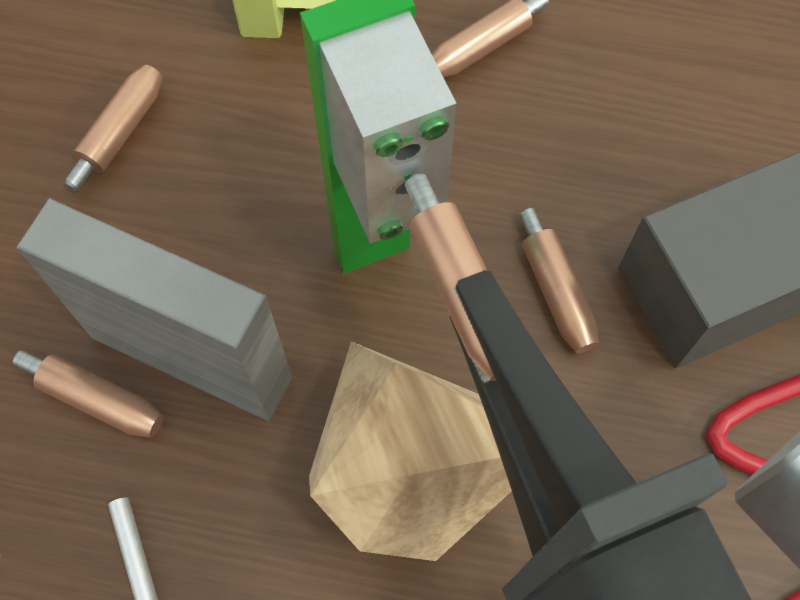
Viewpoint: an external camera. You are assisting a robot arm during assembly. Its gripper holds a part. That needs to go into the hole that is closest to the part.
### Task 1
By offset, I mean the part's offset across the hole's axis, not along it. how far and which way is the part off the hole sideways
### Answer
2 mm right

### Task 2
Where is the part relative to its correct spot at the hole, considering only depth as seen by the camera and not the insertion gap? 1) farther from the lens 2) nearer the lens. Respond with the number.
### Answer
2
